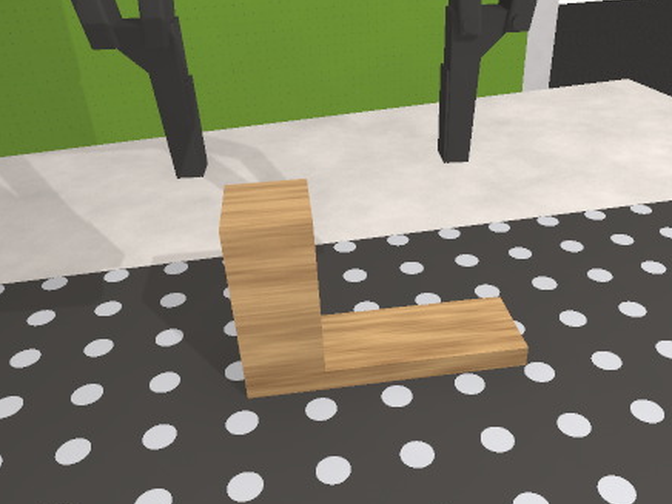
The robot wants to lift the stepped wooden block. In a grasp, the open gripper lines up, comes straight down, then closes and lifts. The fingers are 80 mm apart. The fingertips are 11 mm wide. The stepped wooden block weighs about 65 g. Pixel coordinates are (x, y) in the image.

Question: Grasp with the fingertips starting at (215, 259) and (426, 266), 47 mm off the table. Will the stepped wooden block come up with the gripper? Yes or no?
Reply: Yes
